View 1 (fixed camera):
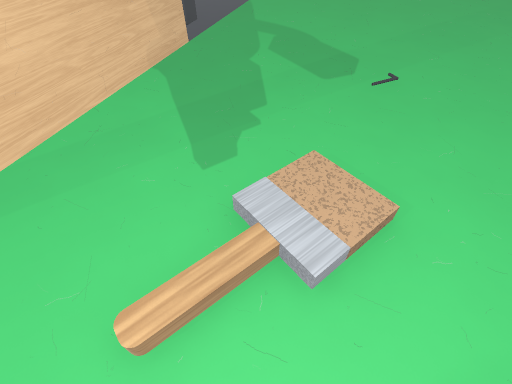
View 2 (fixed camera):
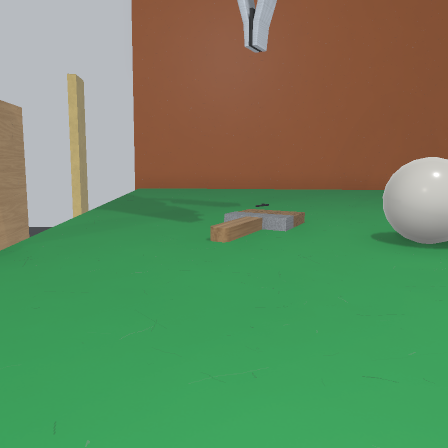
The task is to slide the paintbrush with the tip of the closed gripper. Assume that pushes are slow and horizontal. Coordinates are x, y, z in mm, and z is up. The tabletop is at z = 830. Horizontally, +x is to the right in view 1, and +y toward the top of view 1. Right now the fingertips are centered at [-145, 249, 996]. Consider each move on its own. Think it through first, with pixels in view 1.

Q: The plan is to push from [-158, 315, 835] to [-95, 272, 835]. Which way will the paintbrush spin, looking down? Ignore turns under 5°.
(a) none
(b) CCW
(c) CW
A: Center of mass: [284, 227]
Path: [220, 187] to [328, 243]
Looking along the push, its line passes 5 mm left of the center of mass.
Pushing on the left turns it clockwise.
Answer: c

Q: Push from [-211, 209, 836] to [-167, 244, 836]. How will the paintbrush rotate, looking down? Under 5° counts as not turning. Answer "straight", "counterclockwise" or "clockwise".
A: Center of mass: [284, 227]
Path: [65, 379] to [189, 293]
The line of the push goes through the center of mass.
That leaves almost no lever to turn it.
Answer: straight

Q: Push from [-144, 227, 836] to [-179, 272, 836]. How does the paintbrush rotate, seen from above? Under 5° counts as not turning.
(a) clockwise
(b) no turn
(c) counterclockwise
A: Center of mass: [284, 227]
Path: [236, 329] to [176, 243]
Looking along the push, its line passes 53 mm left of the center of mass.
Pushing on the left turns it clockwise.
Answer: a
